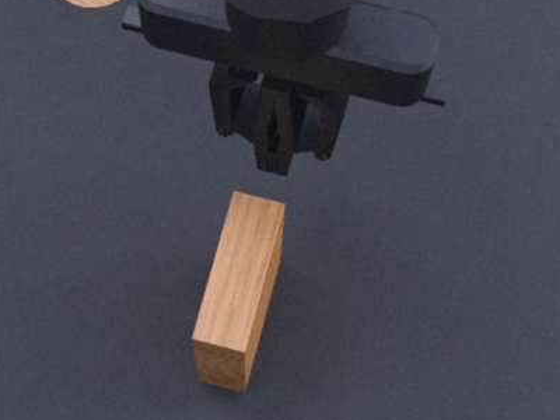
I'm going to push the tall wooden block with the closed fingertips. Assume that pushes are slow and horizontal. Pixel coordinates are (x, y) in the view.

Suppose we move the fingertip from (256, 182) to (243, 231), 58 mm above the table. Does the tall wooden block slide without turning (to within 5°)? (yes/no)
yes
